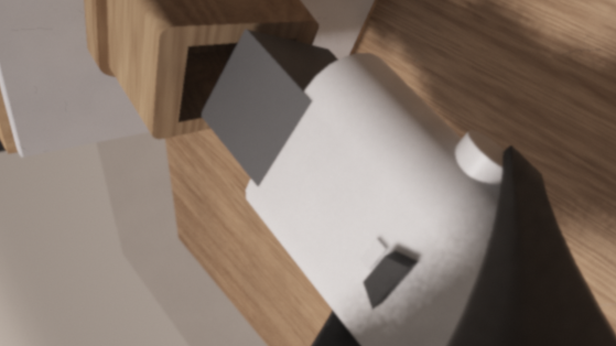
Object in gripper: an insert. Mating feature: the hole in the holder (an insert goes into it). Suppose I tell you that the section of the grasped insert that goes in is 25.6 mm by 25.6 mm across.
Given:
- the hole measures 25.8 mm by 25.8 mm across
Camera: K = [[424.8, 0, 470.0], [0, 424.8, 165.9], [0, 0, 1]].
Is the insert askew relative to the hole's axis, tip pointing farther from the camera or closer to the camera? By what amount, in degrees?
farther, 5°
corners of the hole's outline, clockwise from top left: (188, 46), (297, 38), (274, 103), (178, 122)
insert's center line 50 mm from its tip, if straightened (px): (375, 230)
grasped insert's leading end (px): (266, 77)
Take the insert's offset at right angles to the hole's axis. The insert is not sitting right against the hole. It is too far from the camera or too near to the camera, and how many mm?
Too far from the camera, by 1 mm.
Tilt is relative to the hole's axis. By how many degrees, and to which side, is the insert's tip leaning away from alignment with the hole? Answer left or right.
5 degrees, left
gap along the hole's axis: 0.003 m
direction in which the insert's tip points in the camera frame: [-0.68, -0.69, 0.24]
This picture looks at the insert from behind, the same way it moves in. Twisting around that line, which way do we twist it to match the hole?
Counterclockwise.
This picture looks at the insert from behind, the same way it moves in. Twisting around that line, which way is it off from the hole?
Clockwise.
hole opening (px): (238, 79)
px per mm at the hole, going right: 4.2
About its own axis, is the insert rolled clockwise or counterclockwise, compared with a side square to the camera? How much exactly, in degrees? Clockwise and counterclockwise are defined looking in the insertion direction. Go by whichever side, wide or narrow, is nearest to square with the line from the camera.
counterclockwise, 33°
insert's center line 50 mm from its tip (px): (388, 215)
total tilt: 7°
